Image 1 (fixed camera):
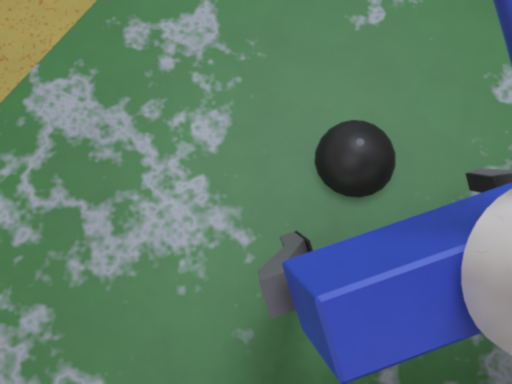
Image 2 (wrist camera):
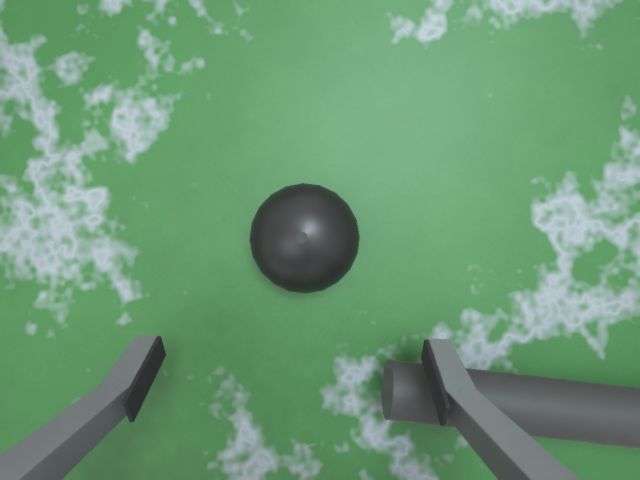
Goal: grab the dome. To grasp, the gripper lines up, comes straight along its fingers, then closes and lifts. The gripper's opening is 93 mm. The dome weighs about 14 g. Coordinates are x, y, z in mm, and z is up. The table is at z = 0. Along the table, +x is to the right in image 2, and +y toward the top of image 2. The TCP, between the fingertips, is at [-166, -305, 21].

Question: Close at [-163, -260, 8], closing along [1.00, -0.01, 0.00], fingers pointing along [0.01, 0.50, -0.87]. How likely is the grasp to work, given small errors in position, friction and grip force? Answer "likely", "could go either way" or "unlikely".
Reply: likely
